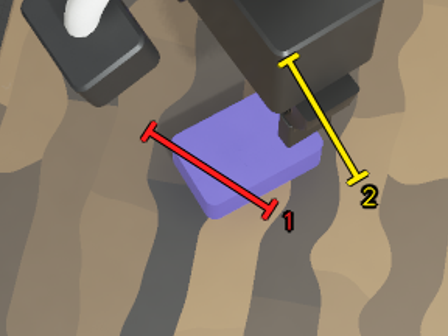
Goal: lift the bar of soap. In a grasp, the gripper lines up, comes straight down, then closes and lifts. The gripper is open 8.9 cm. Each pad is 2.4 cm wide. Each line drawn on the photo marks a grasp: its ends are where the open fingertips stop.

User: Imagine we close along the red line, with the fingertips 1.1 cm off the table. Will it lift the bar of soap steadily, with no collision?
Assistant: Yes
